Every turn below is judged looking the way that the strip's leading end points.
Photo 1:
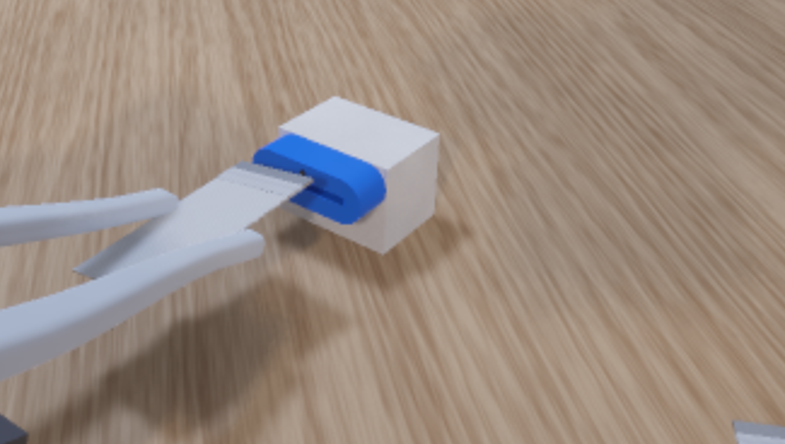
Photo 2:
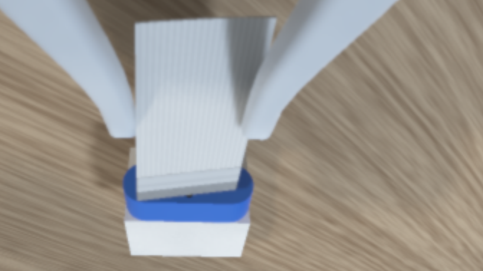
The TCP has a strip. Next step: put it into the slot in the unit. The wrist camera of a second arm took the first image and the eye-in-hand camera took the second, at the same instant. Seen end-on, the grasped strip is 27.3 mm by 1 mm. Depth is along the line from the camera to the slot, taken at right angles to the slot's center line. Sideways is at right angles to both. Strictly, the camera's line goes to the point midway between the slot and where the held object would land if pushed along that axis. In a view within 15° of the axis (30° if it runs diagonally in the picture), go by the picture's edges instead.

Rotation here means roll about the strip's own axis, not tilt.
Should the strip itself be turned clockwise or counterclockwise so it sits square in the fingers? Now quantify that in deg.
11.4° clockwise

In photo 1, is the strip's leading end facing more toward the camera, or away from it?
away
